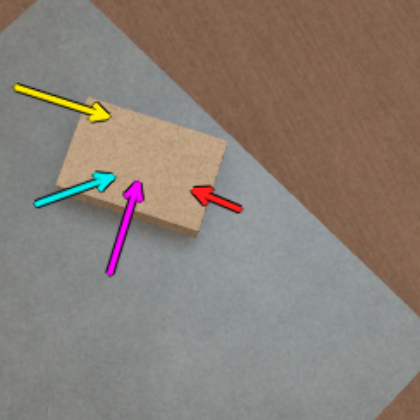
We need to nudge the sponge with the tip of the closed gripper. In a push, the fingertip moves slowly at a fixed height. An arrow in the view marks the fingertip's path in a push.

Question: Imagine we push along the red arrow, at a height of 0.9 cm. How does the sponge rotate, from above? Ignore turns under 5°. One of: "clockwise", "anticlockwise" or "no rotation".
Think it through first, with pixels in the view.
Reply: The push goes from (239, 209) to (195, 190).
In the view, it goes mostly left.
The center of mass is at (142, 167).
The push's line passes through the center of mass.
Pushing left, through the center of mass, slides it with almost no turn.
Answer: no rotation
